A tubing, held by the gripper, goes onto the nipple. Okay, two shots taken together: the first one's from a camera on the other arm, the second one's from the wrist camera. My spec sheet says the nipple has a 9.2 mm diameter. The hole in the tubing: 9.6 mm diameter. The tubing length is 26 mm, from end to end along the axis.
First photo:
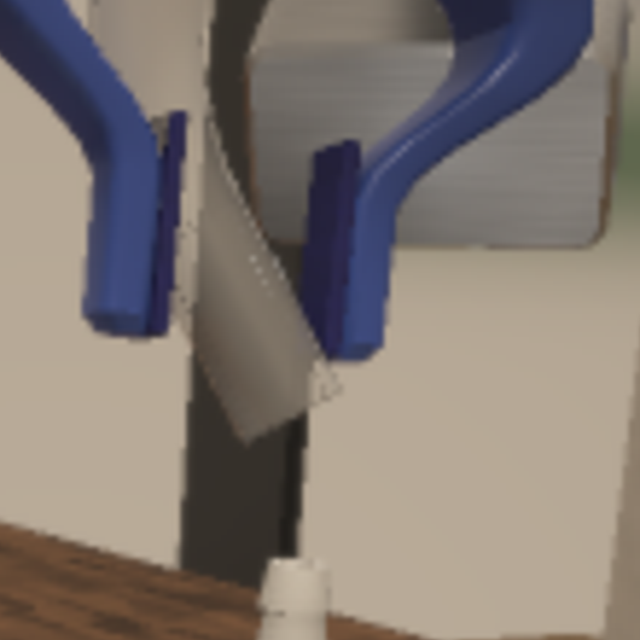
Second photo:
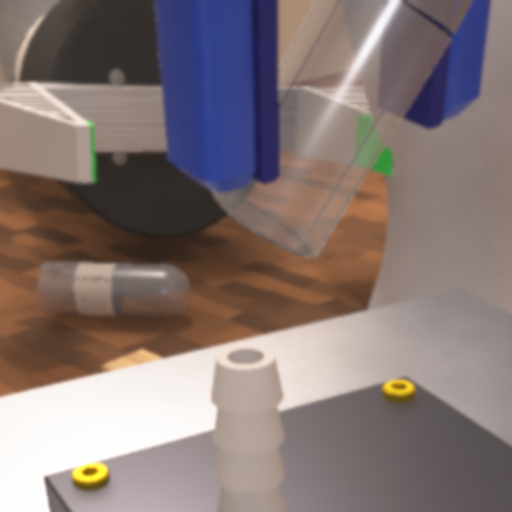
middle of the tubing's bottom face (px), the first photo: (292, 417)
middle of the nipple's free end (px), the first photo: (298, 563)
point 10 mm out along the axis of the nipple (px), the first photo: (304, 481)
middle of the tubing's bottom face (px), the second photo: (263, 223)
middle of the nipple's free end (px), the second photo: (245, 356)
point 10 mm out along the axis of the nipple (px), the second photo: (242, 277)
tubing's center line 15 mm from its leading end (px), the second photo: (337, 98)
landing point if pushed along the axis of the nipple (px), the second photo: (267, 366)
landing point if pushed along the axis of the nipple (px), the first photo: (282, 558)

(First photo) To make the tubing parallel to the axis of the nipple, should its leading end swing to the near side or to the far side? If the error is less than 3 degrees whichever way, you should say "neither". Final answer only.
neither

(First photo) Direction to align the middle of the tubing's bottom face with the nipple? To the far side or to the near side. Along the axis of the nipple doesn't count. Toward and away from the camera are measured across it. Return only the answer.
near side

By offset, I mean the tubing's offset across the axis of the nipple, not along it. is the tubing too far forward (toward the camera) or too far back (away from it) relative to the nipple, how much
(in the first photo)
too far back, 3.5 mm

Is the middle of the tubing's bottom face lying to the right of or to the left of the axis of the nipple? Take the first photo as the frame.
left

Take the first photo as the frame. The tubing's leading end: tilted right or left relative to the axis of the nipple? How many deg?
32 degrees right

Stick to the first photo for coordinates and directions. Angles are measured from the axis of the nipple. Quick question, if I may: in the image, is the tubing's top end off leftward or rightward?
It is off 32° leftward.
